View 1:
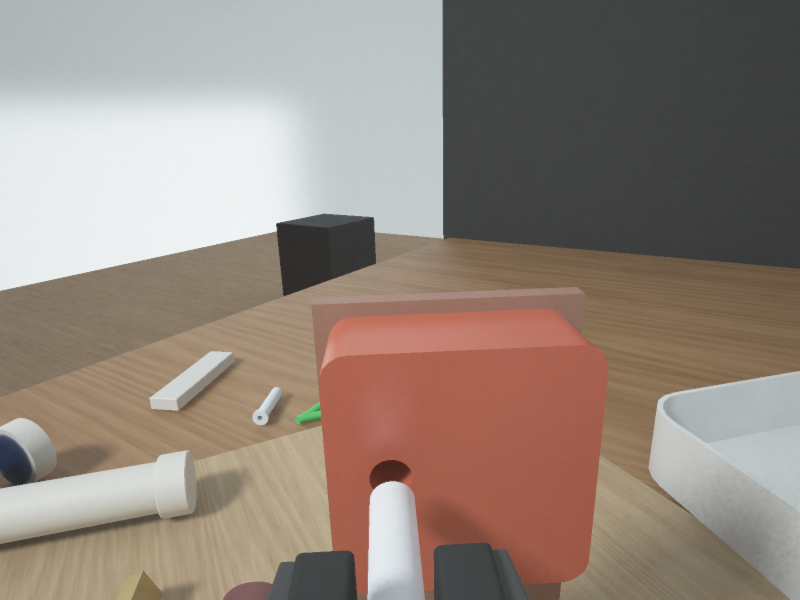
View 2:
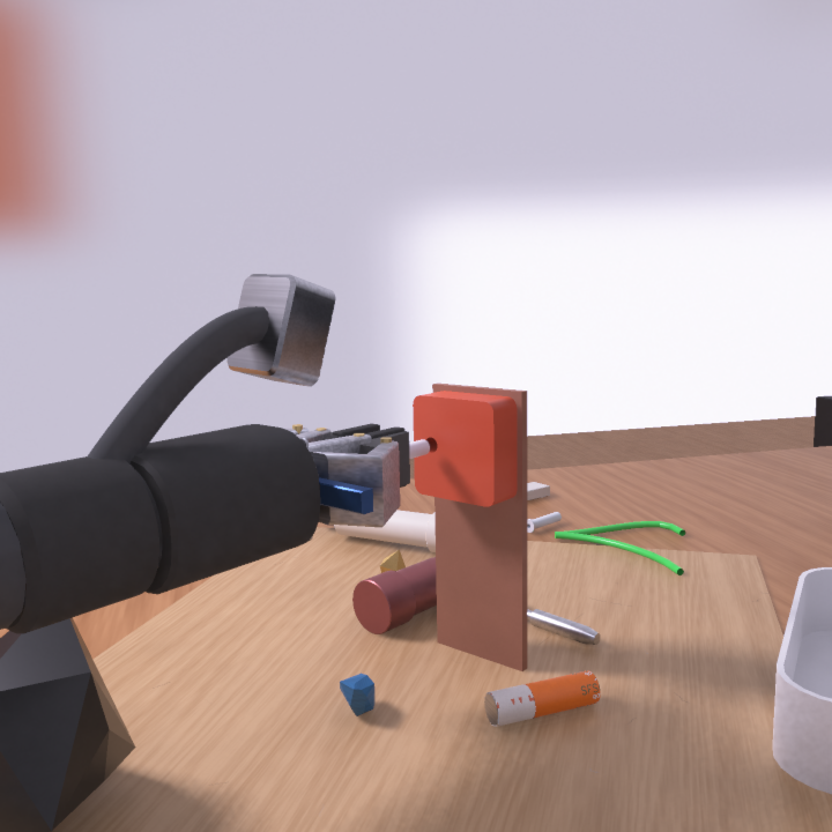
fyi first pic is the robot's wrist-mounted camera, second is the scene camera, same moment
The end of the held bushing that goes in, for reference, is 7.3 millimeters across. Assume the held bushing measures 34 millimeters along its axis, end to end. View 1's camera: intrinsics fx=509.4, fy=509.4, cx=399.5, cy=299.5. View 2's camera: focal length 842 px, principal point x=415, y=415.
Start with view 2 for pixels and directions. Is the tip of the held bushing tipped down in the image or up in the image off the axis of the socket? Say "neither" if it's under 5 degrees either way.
neither
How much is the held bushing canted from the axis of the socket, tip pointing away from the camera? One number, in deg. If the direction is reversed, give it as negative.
-0.1
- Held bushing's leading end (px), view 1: x=392, y=500
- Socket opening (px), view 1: x=391, y=478
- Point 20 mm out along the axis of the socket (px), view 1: x=394, y=572
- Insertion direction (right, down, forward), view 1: [-0.04, -0.30, 0.95]
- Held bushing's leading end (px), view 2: x=423, y=447
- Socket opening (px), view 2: x=431, y=445
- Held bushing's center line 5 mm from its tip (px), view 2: x=416, y=448
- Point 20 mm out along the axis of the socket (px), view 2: x=403, y=452
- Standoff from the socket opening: 5.5 mm
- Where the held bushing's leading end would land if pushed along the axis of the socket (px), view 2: x=431, y=445
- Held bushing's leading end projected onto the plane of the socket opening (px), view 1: x=391, y=478
